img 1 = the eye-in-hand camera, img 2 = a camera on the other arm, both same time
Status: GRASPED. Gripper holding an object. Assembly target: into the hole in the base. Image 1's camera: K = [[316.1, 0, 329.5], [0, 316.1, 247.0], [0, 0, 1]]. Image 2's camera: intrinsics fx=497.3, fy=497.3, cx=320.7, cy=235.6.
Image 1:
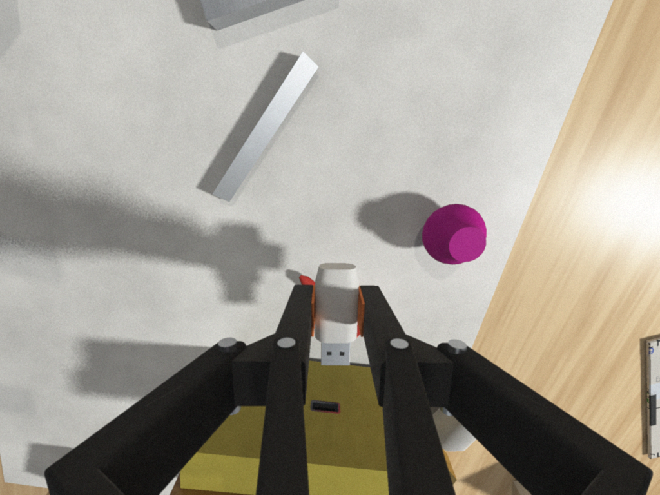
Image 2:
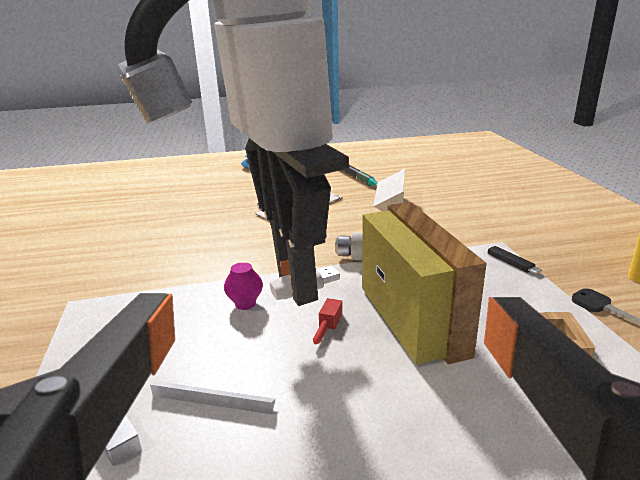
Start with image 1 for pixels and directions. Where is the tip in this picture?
(335, 362)

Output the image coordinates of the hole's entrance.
(325, 406)

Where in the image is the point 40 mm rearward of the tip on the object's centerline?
(337, 272)

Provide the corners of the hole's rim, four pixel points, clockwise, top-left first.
(312, 401), (338, 404), (338, 412), (312, 409)

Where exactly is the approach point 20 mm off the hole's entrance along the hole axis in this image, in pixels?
(331, 372)

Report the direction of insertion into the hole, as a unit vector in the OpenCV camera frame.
[-0.13, 0.94, 0.31]

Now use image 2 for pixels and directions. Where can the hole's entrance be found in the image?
(380, 273)

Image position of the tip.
(336, 272)

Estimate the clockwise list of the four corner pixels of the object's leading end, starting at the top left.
(332, 265), (339, 273), (340, 279), (332, 271)

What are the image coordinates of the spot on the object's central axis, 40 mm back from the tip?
(277, 289)

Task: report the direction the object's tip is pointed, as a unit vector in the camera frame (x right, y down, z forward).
[0.92, -0.25, 0.32]

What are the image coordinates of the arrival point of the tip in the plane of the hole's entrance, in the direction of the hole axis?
(380, 264)

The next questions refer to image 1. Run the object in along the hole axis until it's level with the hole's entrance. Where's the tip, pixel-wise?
(325, 419)

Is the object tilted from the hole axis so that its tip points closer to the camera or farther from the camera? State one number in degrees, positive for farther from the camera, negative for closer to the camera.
-2

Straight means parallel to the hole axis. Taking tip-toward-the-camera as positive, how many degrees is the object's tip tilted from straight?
2 degrees

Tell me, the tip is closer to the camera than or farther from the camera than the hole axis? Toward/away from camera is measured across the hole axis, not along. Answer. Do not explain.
Closer

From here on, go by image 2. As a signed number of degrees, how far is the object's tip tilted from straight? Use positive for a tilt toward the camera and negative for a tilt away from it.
-4°

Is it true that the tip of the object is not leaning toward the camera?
Yes

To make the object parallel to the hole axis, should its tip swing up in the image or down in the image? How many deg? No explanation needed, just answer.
Down, 6°

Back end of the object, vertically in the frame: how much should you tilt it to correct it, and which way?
6°, up
